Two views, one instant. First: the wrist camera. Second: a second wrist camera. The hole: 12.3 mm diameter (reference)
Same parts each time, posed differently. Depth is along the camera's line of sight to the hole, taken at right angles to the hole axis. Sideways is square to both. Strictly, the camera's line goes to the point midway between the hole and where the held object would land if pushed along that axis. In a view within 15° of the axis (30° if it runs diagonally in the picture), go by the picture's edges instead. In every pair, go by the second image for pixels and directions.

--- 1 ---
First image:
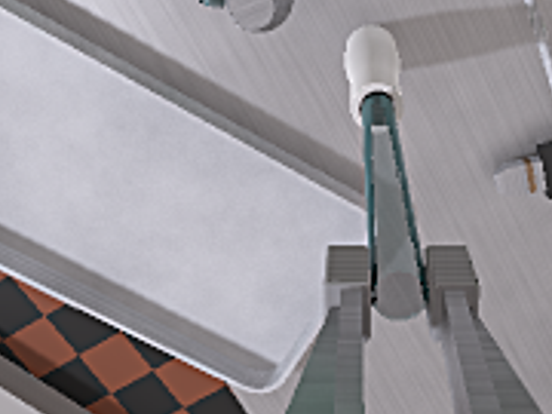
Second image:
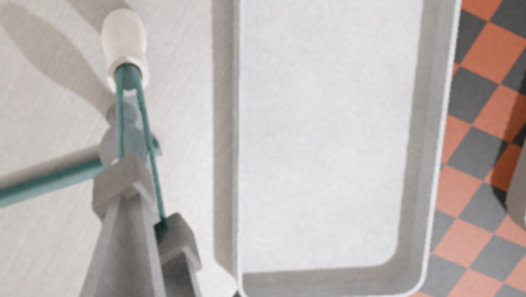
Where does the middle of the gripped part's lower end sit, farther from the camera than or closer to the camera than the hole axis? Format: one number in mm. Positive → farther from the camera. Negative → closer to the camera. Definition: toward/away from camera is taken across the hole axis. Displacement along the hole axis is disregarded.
0.0
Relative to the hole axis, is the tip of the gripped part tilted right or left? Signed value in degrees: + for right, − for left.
0
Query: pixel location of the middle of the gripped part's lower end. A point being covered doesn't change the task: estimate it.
[127, 77]
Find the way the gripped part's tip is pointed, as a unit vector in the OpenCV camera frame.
[0.00, -0.33, 0.94]
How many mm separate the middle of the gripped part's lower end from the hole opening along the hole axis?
2.0 mm

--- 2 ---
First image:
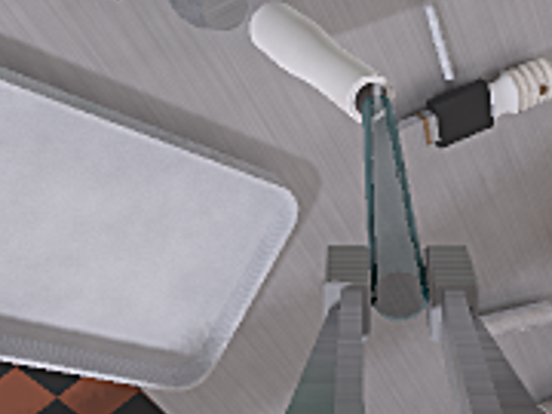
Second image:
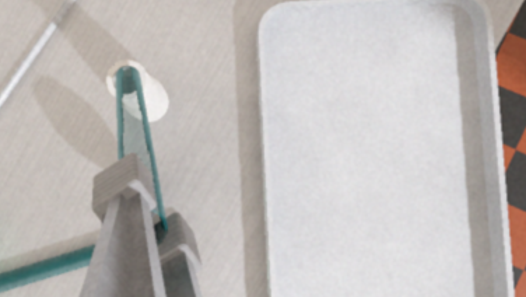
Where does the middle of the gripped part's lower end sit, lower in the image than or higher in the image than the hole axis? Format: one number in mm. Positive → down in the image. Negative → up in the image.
0.1
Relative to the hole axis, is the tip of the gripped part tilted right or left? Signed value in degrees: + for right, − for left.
-8
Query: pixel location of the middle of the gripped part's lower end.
[127, 77]
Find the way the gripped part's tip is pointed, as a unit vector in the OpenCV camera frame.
[0.00, -0.33, 0.94]
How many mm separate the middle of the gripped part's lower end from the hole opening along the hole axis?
7.1 mm

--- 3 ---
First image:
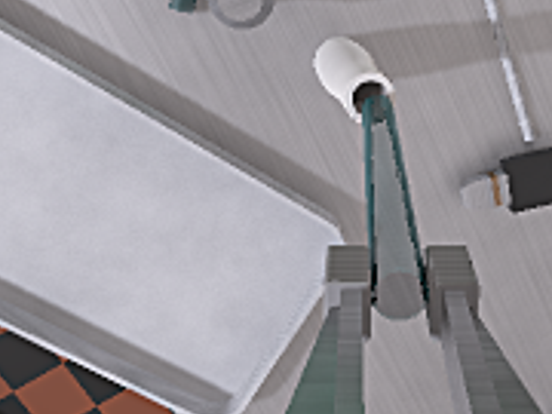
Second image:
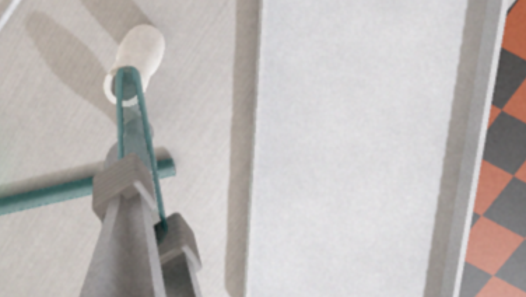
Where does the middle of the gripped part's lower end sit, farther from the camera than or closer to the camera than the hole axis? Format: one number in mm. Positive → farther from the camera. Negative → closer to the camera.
-4.3
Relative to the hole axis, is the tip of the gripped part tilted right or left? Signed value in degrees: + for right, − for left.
-9
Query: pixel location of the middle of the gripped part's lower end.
[127, 77]
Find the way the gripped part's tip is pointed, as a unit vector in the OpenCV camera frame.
[0.00, -0.33, 0.94]
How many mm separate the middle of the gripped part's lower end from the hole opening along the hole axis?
1.3 mm

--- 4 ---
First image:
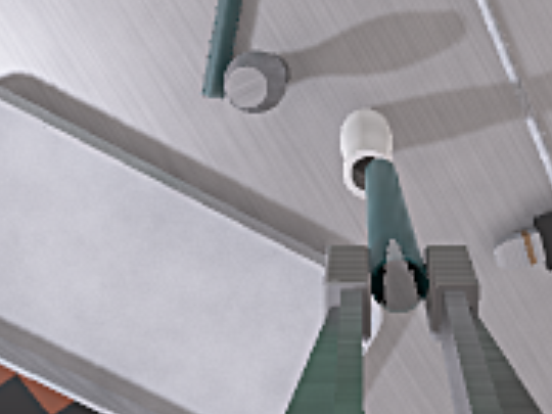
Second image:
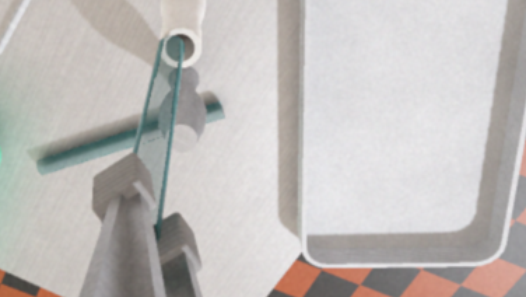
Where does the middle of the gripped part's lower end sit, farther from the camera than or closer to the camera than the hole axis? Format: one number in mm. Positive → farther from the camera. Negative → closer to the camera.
-2.2
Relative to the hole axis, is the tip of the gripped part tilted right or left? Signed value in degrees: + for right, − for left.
2
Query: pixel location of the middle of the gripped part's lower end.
[171, 47]
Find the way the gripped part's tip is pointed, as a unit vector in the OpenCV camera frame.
[0.15, -0.44, 0.89]
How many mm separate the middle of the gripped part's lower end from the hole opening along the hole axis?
6.9 mm

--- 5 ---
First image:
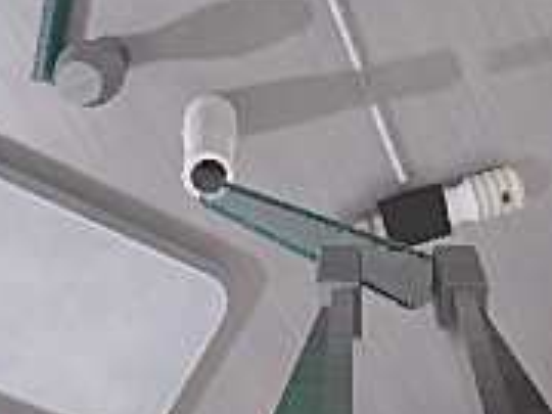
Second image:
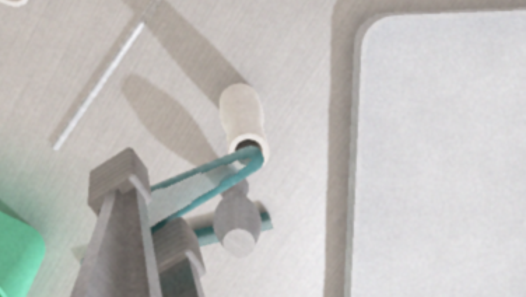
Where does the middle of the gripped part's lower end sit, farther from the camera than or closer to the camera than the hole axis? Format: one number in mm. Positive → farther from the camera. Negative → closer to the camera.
-2.4
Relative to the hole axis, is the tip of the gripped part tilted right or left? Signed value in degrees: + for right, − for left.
14
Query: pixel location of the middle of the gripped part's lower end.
[251, 159]
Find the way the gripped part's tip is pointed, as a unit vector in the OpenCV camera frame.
[0.44, -0.05, 0.90]
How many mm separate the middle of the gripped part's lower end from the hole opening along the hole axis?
16.7 mm

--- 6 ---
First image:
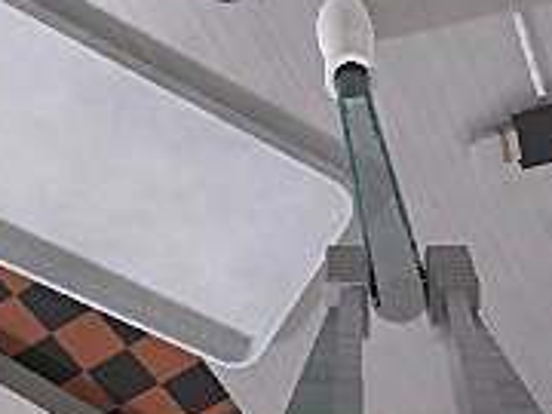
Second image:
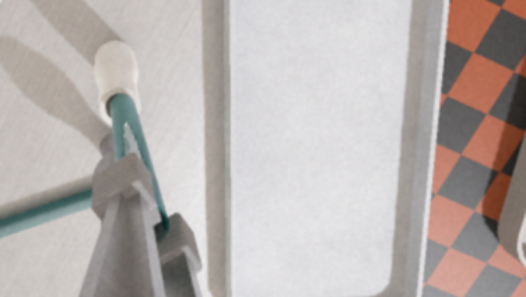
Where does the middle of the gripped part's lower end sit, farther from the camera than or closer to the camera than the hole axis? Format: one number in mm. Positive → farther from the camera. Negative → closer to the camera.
-0.7
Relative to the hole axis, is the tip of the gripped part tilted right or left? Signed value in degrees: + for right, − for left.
-1
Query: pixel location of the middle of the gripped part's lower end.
[122, 106]
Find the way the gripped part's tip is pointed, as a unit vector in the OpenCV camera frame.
[-0.02, -0.23, 0.97]
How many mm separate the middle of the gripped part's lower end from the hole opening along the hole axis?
1.4 mm
